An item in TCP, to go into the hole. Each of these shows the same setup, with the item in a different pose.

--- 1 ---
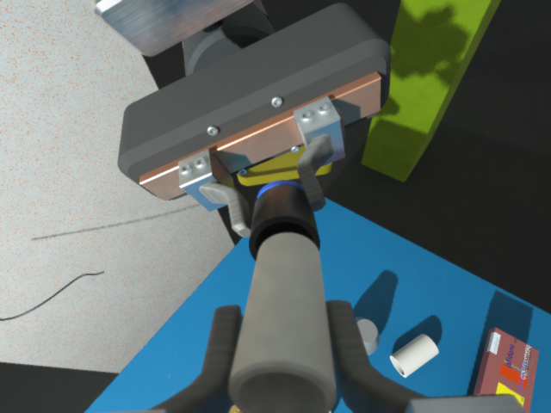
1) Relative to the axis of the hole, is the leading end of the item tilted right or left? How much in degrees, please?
Right, 4°
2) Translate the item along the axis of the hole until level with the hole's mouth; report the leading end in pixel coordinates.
(287, 241)
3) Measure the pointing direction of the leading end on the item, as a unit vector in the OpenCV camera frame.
[0.08, -0.44, 0.90]

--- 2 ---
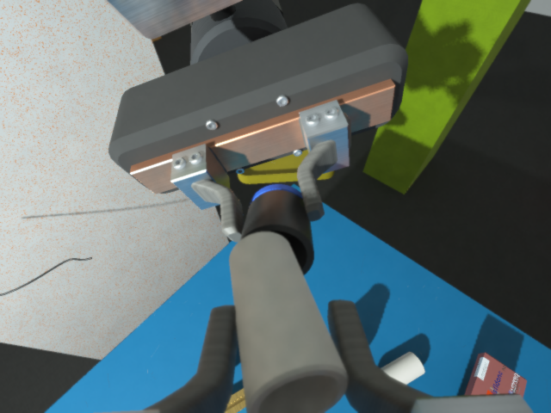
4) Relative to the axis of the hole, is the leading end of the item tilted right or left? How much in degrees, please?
Left, 16°
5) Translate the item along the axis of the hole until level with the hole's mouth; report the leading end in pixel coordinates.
(261, 251)
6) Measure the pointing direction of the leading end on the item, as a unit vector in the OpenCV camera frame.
[-0.23, -0.48, 0.85]

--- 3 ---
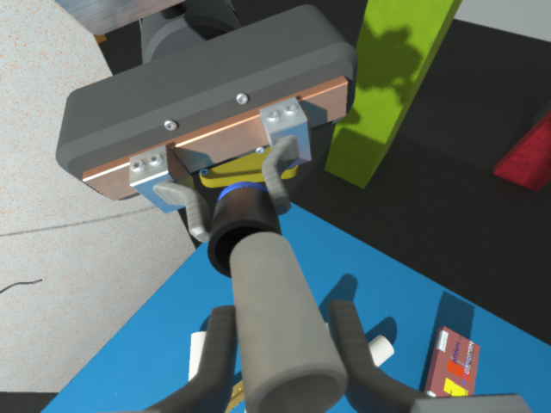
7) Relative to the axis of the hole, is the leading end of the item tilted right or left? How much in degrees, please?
Left, 7°
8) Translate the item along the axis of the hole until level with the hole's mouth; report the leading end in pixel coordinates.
(261, 250)
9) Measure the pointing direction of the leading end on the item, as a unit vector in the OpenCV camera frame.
[-0.22, -0.46, 0.86]

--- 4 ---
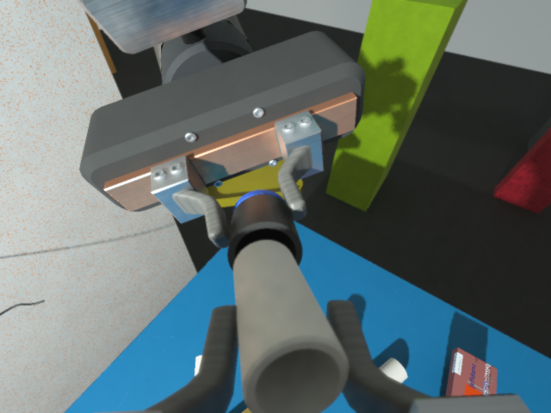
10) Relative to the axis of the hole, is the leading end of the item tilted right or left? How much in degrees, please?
Left, 6°
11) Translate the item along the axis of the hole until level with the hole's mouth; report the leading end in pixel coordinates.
(263, 260)
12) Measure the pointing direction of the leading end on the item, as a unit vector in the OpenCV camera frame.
[-0.19, -0.28, 0.94]

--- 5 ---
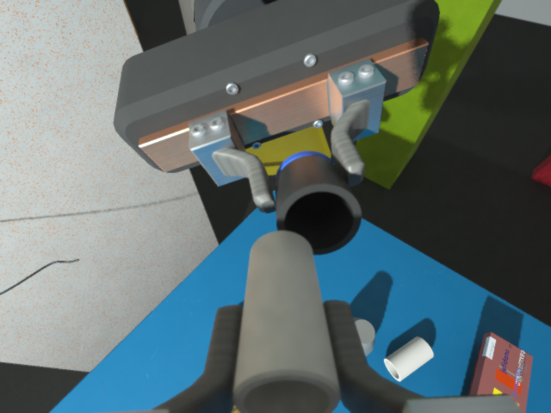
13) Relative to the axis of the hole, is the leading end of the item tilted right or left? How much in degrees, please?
Right, 1°
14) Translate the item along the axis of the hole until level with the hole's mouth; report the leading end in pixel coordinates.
(281, 255)
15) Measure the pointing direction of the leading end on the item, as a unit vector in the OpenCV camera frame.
[-0.01, -0.49, 0.87]

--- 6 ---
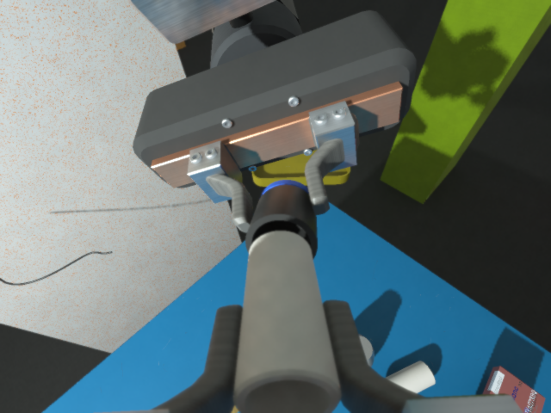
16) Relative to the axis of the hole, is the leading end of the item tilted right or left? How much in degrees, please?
Left, 8°
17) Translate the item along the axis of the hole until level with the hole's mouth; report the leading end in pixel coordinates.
(282, 241)
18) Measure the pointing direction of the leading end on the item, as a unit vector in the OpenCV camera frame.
[-0.02, -0.49, 0.87]

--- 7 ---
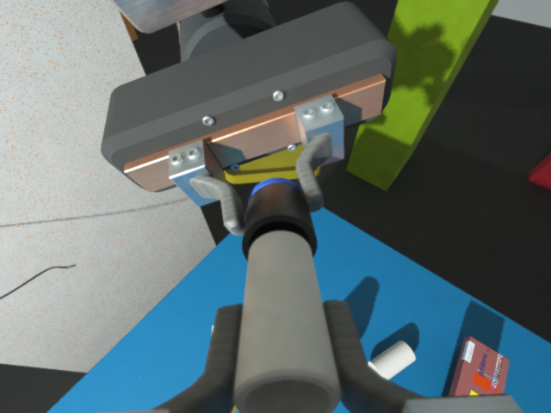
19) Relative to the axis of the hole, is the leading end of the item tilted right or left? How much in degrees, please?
0°
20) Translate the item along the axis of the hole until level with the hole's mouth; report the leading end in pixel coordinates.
(279, 246)
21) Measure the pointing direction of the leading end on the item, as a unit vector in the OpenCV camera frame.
[-0.02, -0.49, 0.87]

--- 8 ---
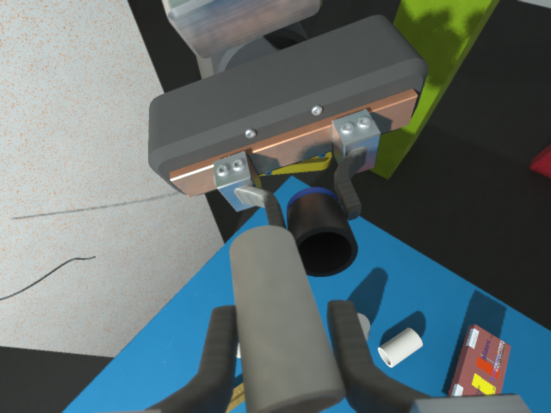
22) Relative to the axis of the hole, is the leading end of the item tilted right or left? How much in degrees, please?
Left, 9°
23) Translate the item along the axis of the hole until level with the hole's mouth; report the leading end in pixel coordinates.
(263, 225)
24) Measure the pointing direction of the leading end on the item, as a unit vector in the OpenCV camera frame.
[-0.21, -0.66, 0.72]
